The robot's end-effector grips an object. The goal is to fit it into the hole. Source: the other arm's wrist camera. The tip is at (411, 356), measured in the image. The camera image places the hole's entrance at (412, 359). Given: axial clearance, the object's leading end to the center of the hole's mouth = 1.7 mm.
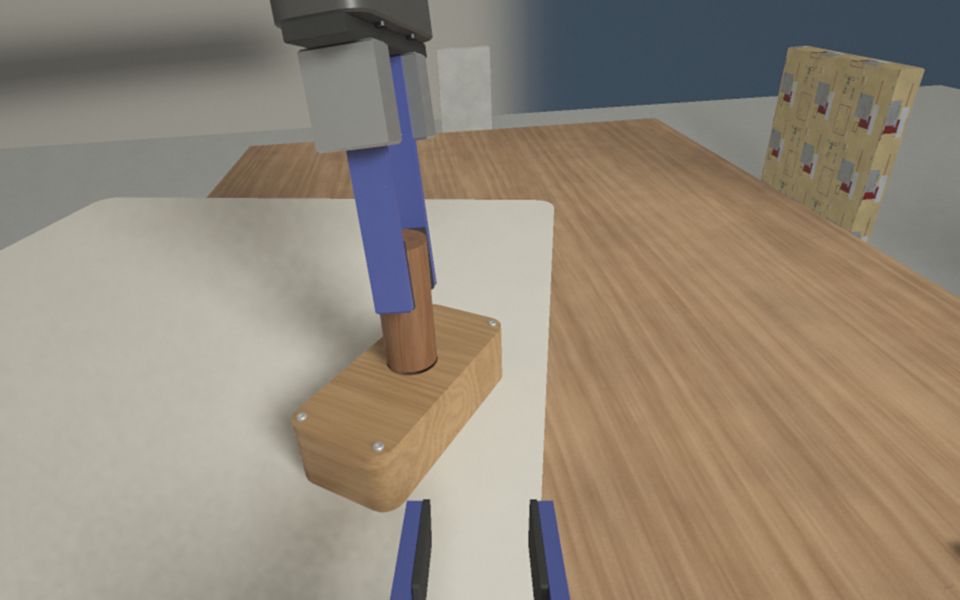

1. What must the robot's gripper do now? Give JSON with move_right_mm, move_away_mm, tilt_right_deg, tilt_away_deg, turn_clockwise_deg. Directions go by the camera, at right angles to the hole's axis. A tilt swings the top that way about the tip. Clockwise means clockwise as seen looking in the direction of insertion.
{"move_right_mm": 0.0, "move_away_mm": 0.0, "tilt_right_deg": 0, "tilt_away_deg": 0, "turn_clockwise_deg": 0}
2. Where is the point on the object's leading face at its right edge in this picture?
(437, 353)
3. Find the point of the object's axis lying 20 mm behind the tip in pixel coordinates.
(407, 318)
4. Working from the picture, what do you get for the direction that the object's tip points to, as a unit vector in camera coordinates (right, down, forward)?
[0.04, 0.87, 0.50]
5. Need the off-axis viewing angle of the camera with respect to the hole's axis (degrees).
54.6°
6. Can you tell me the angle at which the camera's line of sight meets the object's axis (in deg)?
55.2°
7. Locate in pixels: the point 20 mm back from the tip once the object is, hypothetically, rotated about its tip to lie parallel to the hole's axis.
(407, 319)
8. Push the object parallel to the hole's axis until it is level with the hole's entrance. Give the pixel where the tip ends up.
(412, 359)
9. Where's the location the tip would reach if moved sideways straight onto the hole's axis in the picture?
(411, 356)
